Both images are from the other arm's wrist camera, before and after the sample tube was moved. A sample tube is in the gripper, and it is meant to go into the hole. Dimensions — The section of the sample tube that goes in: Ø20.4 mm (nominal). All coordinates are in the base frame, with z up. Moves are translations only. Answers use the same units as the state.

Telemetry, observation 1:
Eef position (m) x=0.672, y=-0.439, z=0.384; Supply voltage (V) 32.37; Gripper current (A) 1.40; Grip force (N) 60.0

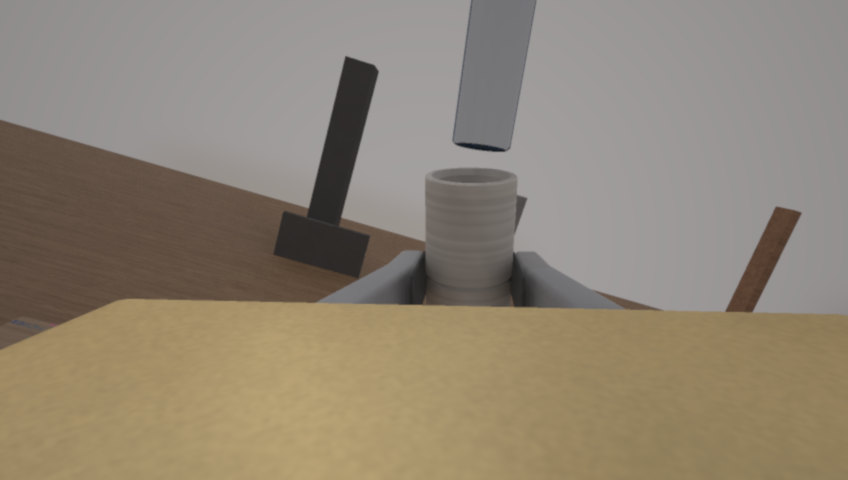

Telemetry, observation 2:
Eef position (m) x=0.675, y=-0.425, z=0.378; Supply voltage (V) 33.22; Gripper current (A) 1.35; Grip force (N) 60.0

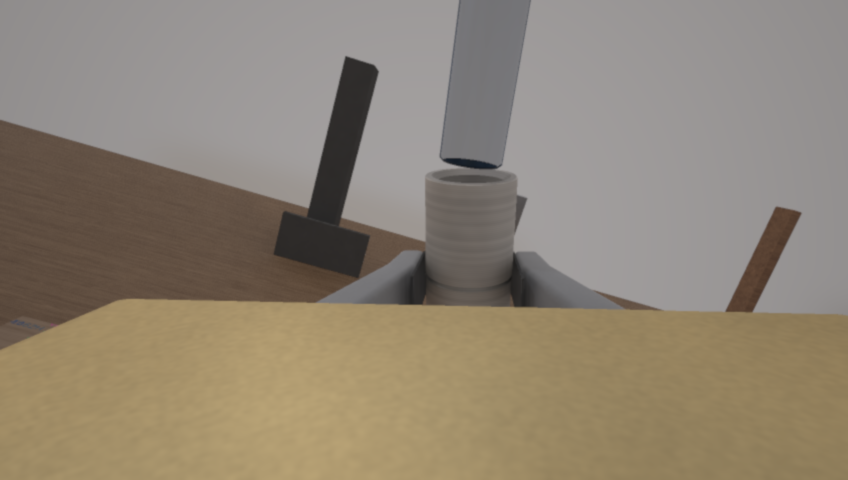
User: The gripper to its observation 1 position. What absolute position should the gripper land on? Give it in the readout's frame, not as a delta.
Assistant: x=0.672, y=-0.439, z=0.384
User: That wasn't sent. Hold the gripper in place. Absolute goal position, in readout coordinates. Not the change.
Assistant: x=0.675, y=-0.425, z=0.378
